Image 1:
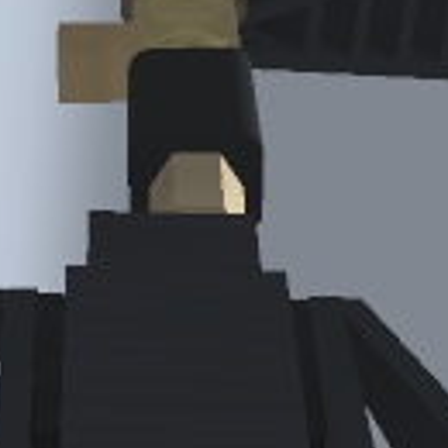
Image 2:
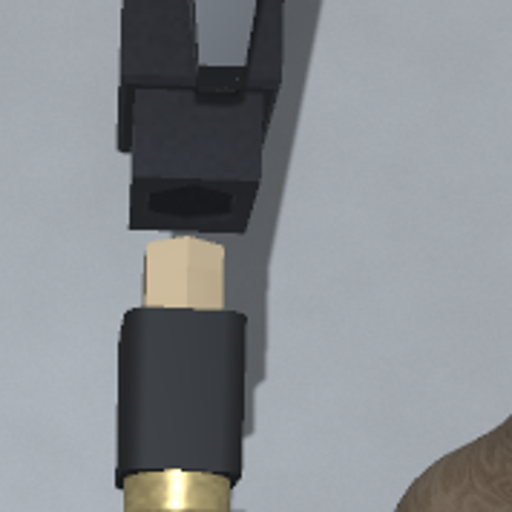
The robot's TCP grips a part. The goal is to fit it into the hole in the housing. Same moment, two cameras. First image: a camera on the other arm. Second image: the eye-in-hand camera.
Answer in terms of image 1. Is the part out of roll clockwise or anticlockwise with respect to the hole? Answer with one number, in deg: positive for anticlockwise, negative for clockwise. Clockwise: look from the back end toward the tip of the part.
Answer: -3
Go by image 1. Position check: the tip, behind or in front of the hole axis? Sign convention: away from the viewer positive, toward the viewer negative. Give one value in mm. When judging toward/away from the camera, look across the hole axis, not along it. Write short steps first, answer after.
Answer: Image 1: tip at (199, 238), hole at (167, 271)
Image 2: tip at (183, 251), hole at (191, 206)
Let g be the gap along the axis, d the offset away from image 1's camera, and s the offset to the right in image 1
s ≈ 2.7 mm
In image 1 it looks 2.5 mm out along the axis: 0.62 g - 0.78 d + 0.01 s = 2.5
In image 2 it looks 3.9 mm out along the axis: 0.93 g - 0.06 d - 0.37 s = 3.9
Solving: g = 5.3 mm, d = 1.1 mm
=> 1.1
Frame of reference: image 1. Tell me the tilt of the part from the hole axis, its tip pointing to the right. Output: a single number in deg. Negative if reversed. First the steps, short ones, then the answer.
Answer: Tip at (199, 238)
30 mm back along its center line: (186, 49)
If it were straight, that would be at (186, 50)
The difference has a component of 0.2 px to the right
At about 10.36 px/mm, that's 0.2 / 10.36 = 0.0 mm
Its back end leans asin(0.0 / 30) = 0° that way
=> 0
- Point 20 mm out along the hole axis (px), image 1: (161, 130)
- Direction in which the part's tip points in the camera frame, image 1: [-0.02, 0.58, -0.82]
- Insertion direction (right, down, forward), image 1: [-0.01, 0.57, -0.82]
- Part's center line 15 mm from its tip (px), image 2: (178, 411)
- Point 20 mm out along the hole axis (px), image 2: (185, 415)
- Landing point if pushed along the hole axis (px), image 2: (184, 194)
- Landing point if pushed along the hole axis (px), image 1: (202, 279)
